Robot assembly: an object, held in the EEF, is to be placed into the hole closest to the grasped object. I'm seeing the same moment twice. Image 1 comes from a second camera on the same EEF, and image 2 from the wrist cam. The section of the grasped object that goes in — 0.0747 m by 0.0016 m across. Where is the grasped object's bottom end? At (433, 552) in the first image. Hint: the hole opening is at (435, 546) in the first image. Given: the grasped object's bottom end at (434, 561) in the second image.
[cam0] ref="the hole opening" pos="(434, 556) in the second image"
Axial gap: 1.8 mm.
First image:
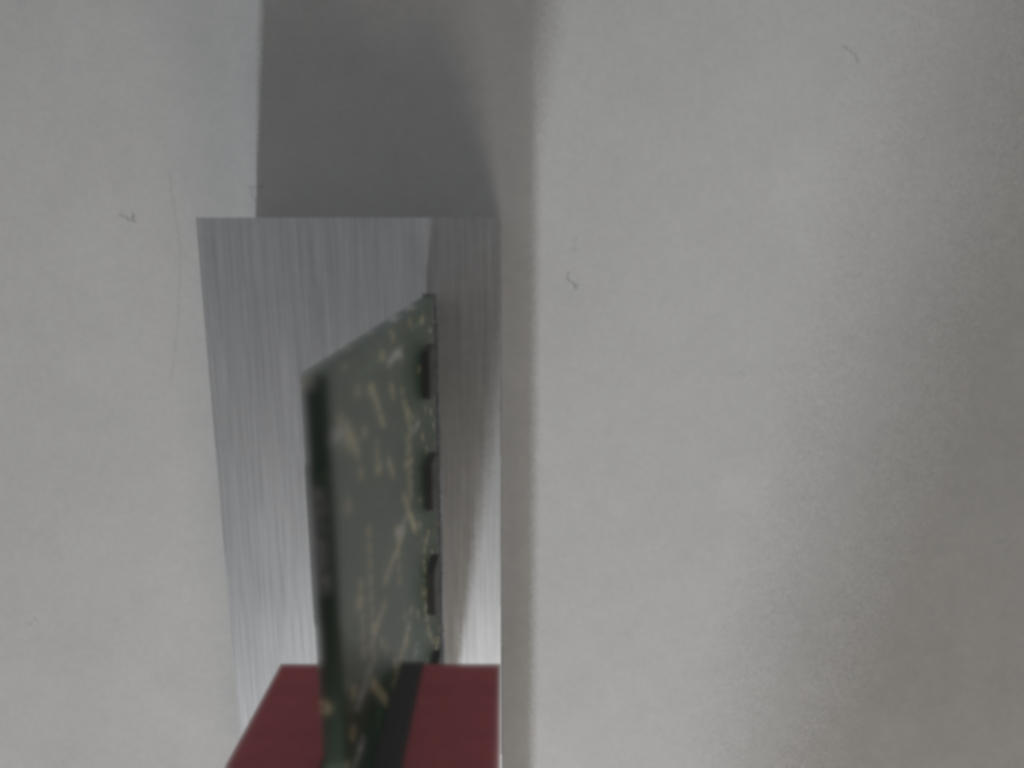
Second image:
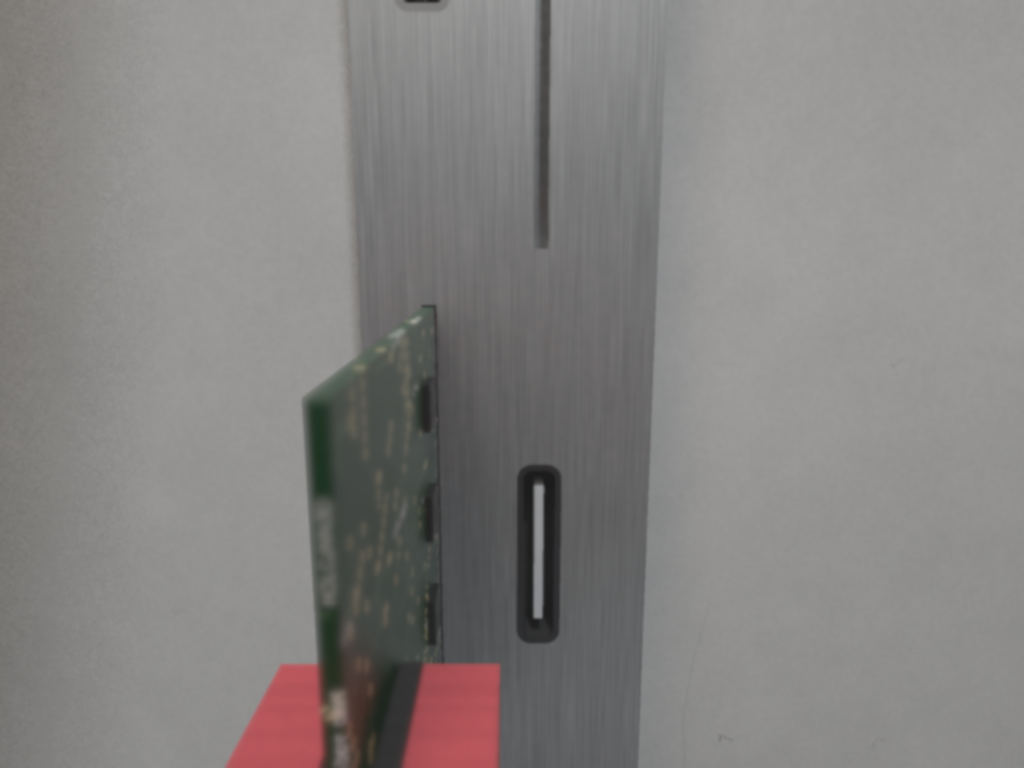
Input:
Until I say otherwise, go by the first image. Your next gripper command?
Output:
It's lined up and straight, so push it straight in.
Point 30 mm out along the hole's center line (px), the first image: (407, 662)
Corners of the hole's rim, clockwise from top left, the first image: (422, 301), (437, 301), (447, 760), (434, 760)
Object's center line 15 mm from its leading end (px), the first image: (421, 602)
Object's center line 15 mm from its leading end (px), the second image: (421, 612)
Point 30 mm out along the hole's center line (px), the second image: (405, 674)
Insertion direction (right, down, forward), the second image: [0.00, -0.19, 0.98]
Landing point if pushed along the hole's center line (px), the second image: (435, 555)
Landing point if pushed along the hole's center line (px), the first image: (435, 546)
